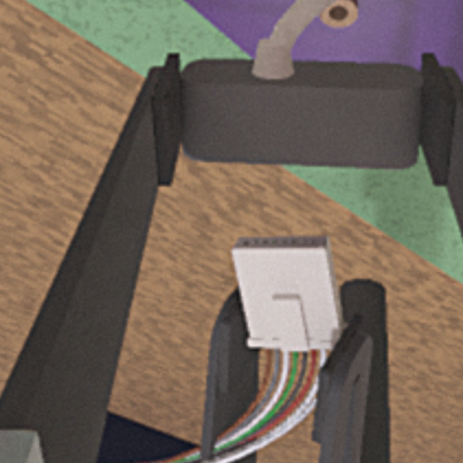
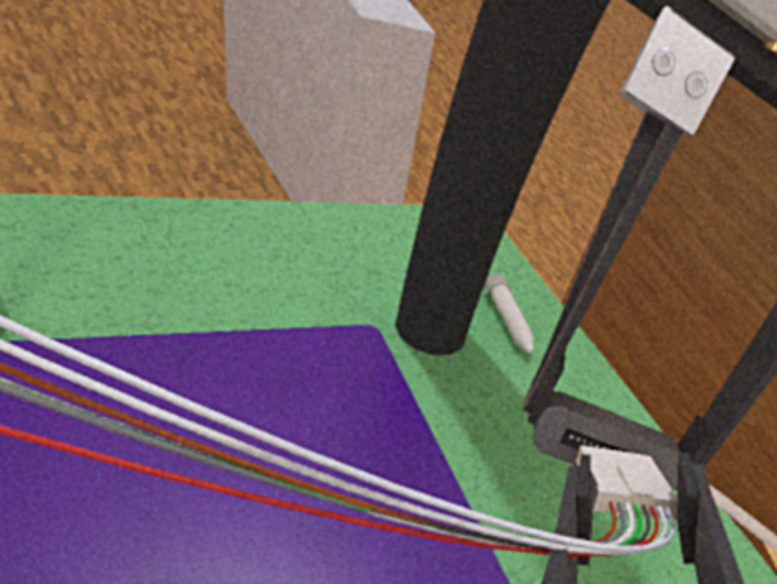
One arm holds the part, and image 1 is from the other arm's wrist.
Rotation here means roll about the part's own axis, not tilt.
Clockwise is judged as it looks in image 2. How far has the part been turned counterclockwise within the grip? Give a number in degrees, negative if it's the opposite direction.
-17

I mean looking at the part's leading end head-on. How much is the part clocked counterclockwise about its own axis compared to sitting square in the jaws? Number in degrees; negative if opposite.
17
